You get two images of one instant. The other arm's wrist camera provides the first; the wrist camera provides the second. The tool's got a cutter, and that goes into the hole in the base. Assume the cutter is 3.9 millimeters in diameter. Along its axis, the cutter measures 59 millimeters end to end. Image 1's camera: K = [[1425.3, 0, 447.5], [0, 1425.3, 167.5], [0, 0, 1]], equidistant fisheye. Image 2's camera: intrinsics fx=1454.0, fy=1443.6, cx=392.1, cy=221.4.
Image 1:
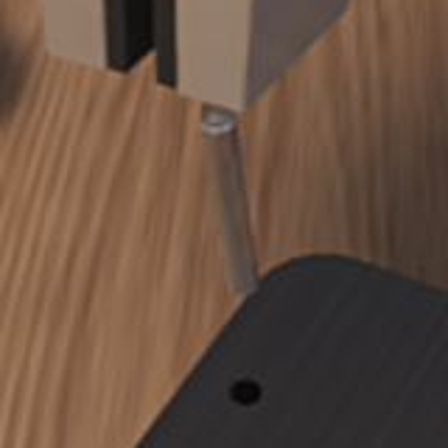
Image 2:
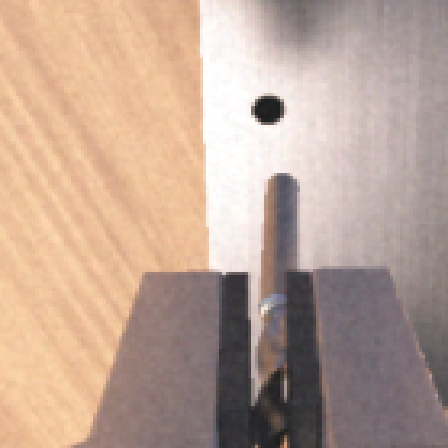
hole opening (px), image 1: (245, 392)
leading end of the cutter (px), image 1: (244, 286)
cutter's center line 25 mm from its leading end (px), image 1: (218, 127)
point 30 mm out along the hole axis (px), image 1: (242, 226)
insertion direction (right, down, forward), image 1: [-0.09, 0.75, 0.65]
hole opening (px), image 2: (268, 109)
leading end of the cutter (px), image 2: (282, 185)
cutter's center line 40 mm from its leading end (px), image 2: (274, 394)
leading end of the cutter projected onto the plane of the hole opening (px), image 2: (272, 115)
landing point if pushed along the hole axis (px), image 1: (246, 397)
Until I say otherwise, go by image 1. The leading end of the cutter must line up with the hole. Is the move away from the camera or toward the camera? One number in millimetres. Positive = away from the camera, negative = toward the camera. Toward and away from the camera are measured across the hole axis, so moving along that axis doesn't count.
0.9
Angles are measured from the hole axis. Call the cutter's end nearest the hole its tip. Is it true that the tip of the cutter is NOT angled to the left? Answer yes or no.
yes
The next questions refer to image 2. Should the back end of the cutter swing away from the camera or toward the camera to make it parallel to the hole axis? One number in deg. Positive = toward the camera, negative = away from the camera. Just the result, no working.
3
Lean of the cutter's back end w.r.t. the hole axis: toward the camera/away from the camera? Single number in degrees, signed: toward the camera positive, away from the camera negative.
-3
